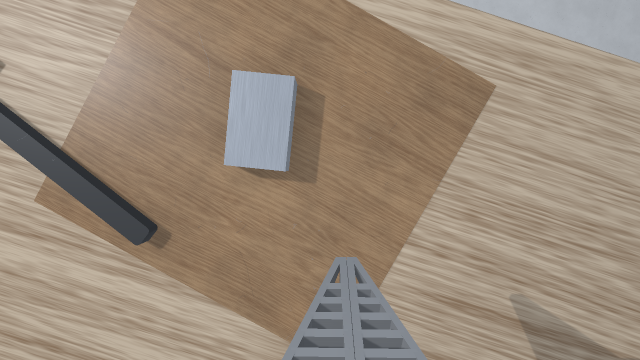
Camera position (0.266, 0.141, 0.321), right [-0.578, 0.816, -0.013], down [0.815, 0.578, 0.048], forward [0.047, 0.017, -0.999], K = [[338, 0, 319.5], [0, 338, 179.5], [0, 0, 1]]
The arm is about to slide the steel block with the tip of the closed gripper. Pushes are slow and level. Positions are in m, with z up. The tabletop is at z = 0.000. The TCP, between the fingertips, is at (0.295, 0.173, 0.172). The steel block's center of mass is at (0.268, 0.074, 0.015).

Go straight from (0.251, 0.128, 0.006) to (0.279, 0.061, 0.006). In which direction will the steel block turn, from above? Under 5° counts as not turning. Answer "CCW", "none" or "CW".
CW
